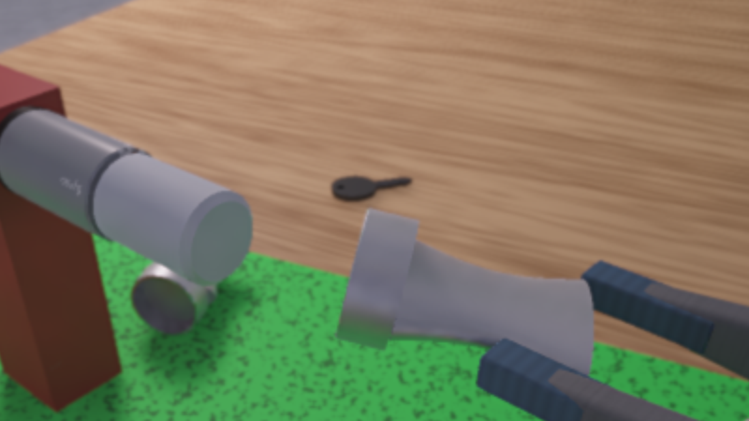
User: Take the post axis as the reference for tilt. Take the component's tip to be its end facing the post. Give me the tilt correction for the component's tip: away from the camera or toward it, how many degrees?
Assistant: Away from the camera, 32°

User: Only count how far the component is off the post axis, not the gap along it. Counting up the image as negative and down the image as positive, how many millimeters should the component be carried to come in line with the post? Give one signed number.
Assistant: +5.4 mm

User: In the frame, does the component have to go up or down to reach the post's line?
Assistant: It has to go down in the frame.

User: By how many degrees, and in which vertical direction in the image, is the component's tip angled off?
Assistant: 10° down
